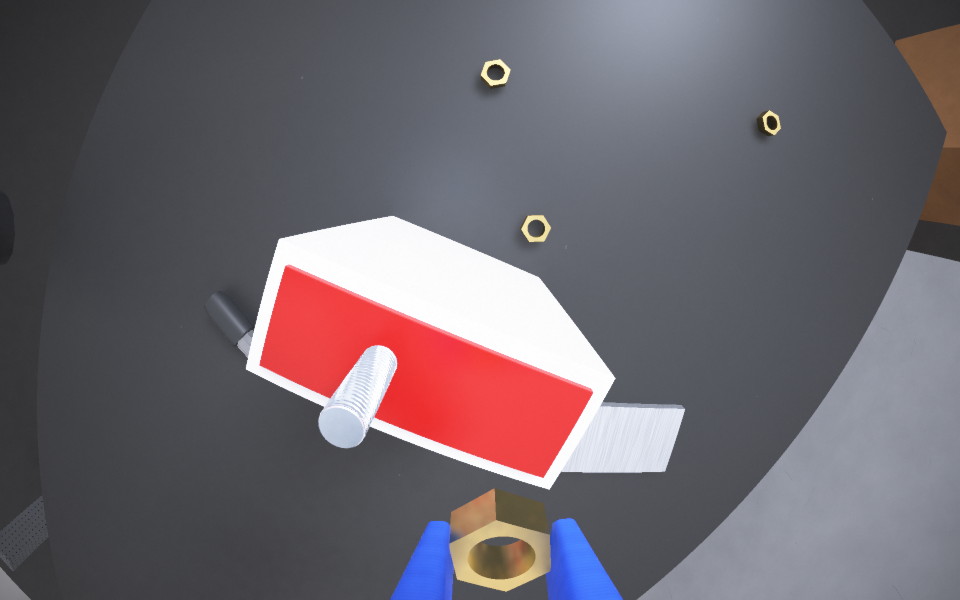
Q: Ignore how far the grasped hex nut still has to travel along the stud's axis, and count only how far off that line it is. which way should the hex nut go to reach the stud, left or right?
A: left
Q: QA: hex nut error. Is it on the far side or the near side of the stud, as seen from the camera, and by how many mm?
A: Far side, 4.9 mm
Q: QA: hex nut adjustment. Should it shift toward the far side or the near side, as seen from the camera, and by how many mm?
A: Near side, 4.9 mm
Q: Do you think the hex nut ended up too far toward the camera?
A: No
